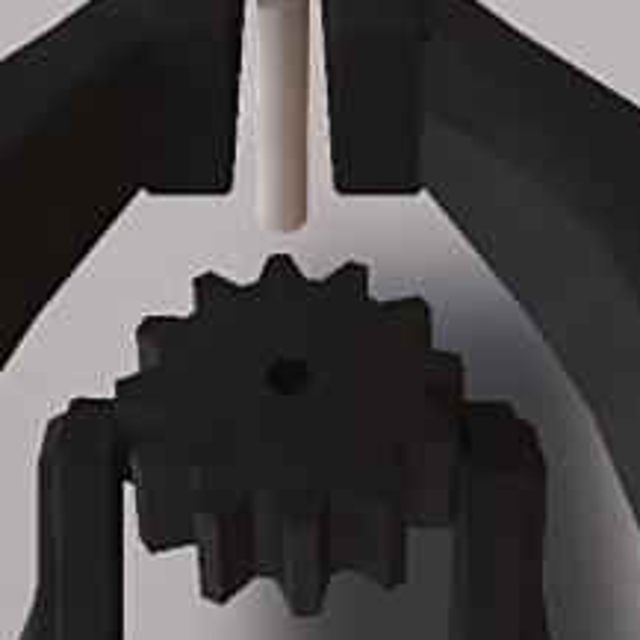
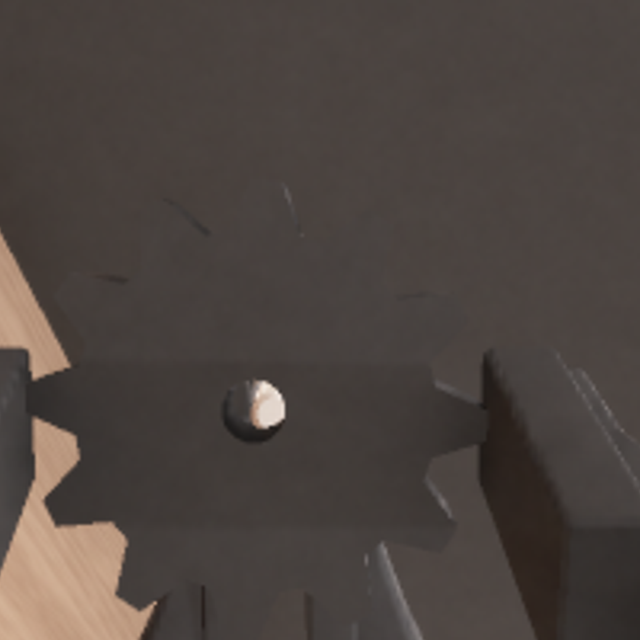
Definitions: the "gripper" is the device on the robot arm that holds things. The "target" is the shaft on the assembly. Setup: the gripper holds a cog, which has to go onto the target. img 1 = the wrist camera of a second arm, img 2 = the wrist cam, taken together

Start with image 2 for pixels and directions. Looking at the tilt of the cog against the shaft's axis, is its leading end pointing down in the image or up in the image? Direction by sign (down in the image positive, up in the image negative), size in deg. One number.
-1.2
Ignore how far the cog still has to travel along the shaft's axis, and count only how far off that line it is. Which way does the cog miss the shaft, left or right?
left
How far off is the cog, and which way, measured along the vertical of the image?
3.9 mm toward the top
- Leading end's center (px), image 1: (289, 375)
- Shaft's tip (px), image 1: (283, 221)
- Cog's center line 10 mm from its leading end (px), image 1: (292, 434)
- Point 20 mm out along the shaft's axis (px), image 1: (283, 349)
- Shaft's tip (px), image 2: (273, 414)
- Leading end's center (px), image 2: (261, 398)
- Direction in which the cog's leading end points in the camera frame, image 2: [0.07, 0.00, 1.00]
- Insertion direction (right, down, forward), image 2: [0.04, 0.02, 1.00]
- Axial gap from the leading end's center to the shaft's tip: 28.5 mm
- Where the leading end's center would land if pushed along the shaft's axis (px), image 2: (266, 382)
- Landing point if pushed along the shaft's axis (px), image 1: (290, 197)
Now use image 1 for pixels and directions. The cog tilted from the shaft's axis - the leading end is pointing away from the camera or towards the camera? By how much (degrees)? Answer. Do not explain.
1.2 degrees away
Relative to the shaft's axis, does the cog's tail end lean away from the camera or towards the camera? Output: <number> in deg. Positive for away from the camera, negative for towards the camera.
-1.2
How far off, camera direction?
3.9 mm too far from the camera.
